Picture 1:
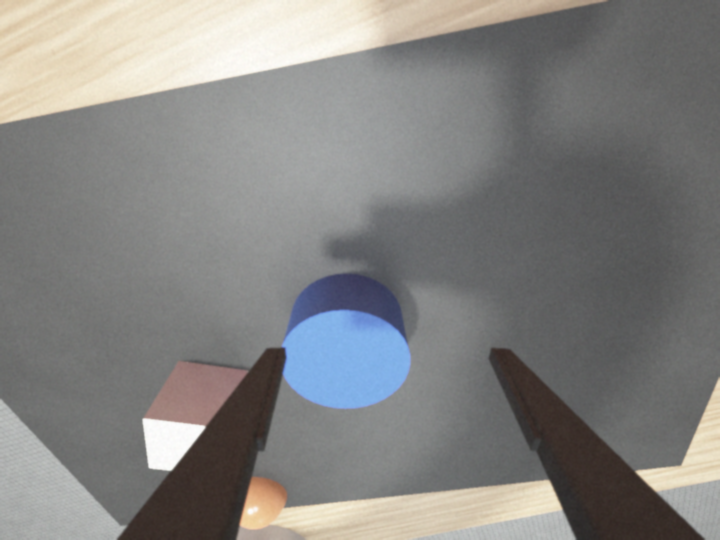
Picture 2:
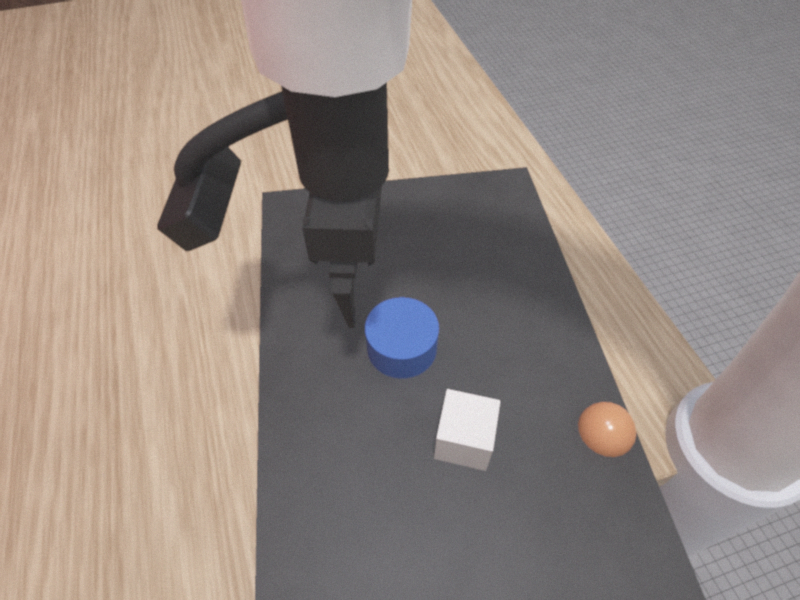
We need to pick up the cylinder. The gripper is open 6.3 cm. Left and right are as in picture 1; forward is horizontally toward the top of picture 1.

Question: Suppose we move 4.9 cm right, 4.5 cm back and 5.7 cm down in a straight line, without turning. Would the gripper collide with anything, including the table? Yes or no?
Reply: Yes
